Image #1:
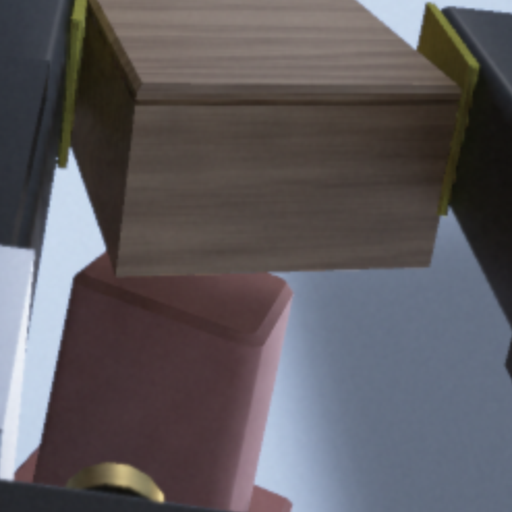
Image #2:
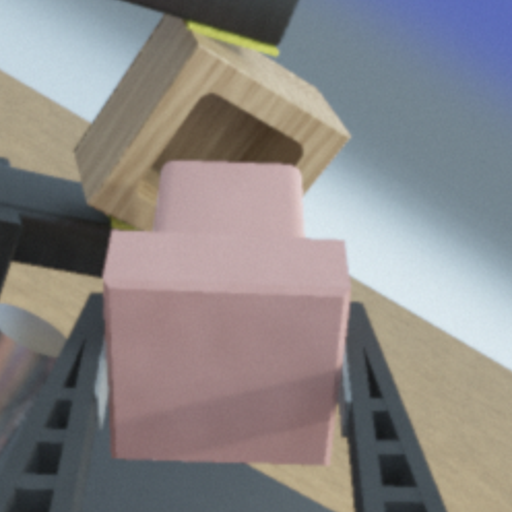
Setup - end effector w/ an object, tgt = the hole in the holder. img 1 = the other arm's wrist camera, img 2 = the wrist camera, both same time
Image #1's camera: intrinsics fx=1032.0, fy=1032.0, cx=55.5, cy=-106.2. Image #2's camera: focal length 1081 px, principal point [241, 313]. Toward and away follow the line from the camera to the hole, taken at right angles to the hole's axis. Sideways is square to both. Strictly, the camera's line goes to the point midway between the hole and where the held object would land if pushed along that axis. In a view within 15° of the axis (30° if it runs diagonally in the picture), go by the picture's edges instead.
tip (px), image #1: [188, 276]
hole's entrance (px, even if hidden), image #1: [224, 184]
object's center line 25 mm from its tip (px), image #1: [154, 447]
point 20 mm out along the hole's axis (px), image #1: [206, 309]
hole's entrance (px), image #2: [221, 170]
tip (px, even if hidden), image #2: [229, 219]
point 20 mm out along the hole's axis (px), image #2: [245, 221]
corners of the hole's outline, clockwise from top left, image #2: [206, 87], [309, 148], [234, 245], [131, 193]
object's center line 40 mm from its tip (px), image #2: [224, 347]
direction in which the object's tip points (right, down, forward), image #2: [0.01, -0.60, 0.80]
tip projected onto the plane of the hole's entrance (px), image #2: [212, 183]
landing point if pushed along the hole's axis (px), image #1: [201, 184]
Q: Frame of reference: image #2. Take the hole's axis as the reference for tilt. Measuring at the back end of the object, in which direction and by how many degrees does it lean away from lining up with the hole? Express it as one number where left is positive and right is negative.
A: +13.7°
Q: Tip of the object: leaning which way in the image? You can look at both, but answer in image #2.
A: Right
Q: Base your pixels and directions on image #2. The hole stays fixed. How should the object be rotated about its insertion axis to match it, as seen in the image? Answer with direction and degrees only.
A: clockwise 34.5 degrees
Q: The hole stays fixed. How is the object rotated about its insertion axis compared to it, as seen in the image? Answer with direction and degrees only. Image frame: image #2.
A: counterclockwise 34.5 degrees
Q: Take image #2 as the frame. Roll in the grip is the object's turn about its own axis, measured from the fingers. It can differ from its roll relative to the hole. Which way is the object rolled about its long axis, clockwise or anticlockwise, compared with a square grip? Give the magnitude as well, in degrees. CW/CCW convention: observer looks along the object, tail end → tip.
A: 0.0°
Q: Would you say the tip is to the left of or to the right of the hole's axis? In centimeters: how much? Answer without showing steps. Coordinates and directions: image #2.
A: left, 0.27 cm
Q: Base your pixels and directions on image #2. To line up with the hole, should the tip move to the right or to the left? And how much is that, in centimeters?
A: right, 0.27 cm
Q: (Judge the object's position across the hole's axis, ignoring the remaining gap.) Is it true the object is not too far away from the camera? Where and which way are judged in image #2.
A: No
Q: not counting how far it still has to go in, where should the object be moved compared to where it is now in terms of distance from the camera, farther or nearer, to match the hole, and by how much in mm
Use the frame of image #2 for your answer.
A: nearer, 1.8 mm
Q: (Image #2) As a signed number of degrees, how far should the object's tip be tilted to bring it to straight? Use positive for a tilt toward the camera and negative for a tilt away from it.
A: +5.8°
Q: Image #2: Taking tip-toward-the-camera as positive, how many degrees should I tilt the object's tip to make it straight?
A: 5.8 degrees
